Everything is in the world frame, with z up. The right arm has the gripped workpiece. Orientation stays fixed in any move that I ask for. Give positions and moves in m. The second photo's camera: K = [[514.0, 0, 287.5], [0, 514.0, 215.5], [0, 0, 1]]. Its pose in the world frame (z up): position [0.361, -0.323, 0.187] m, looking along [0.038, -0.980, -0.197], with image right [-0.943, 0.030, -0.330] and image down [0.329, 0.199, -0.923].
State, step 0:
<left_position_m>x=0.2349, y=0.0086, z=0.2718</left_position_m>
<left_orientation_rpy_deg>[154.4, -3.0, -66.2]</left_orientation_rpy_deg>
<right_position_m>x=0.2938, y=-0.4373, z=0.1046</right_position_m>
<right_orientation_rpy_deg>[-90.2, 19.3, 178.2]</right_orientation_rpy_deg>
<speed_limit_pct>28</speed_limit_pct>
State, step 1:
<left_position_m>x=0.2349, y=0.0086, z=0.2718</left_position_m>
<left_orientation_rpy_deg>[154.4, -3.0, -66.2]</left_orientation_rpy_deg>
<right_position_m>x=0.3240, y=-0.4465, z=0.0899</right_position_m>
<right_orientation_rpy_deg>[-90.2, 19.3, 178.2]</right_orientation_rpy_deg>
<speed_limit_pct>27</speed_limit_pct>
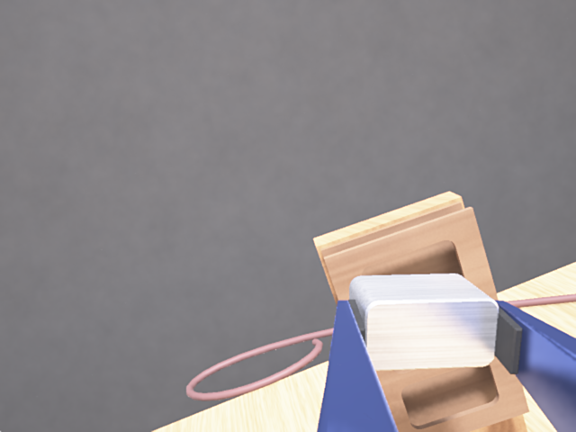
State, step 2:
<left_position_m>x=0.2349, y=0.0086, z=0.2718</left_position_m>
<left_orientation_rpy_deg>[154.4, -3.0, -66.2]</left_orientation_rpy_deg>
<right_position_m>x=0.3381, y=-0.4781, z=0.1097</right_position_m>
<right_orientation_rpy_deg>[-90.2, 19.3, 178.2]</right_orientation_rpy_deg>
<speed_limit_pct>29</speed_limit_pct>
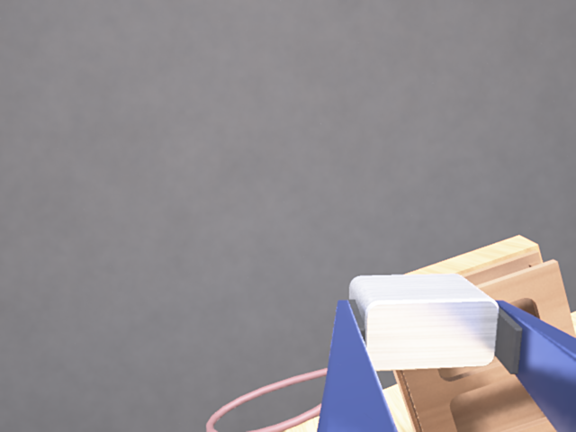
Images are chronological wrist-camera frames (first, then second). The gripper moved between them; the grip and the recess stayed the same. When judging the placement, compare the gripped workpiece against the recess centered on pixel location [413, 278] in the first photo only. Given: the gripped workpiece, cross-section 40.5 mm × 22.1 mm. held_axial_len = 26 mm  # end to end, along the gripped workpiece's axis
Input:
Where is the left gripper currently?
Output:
x=0.2349, y=0.0086, z=0.2718

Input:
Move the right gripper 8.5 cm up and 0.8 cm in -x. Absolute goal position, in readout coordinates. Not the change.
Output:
x=0.3301, y=-0.4781, z=0.1947
